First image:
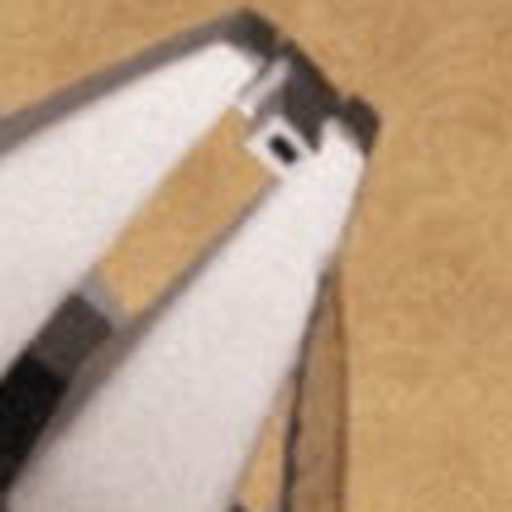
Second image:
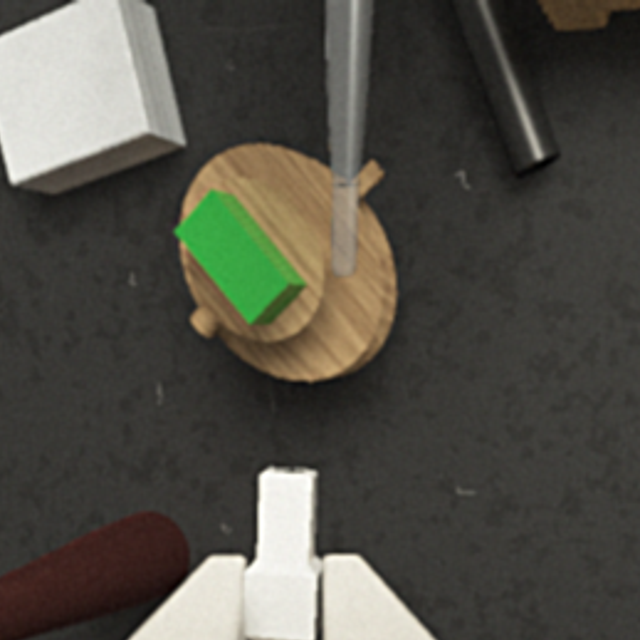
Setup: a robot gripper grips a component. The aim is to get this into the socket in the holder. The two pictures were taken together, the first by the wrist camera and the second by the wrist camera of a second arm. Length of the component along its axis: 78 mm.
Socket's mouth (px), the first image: x=283, y=149
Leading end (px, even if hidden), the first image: x=330, y=262
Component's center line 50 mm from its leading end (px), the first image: x=313, y=488
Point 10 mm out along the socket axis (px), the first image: x=279, y=182
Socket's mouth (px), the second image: x=289, y=471
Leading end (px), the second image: x=343, y=276
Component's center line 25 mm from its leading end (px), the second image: x=348, y=65
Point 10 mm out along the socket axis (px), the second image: x=292, y=397
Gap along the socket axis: 25.8 mm
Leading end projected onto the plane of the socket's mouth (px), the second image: x=334, y=472
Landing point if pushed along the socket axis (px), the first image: x=335, y=172
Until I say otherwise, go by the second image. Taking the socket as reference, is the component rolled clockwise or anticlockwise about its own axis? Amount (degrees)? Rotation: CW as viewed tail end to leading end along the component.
Unclear from this view: probably between 32 degrees clockwise and 4 degrees anticlockwise. A closer look or another angle would help.
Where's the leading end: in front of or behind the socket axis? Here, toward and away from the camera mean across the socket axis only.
Behind
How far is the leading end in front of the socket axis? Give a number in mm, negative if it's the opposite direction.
-1.7
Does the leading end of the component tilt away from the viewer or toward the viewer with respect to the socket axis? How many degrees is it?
Toward, 2 degrees
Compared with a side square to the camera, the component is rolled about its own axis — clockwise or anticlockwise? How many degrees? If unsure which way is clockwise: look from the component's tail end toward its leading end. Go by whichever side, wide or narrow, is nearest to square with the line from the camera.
Hard to tell from this view: somewhere between 46 degrees clockwise and 5 degrees clockwise. A closer look or another angle would help.
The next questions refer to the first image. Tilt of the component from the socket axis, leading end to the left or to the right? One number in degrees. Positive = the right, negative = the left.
+1
